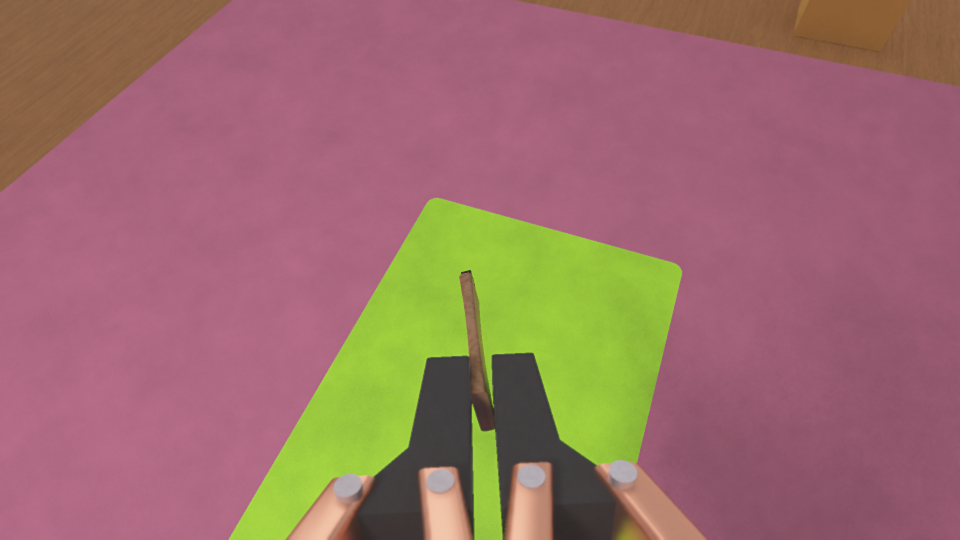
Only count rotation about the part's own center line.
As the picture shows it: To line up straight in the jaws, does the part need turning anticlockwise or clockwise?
clockwise
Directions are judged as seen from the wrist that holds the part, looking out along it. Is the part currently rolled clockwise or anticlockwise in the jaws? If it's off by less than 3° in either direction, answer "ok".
anticlockwise
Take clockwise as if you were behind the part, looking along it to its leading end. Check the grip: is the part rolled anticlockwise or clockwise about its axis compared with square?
anticlockwise
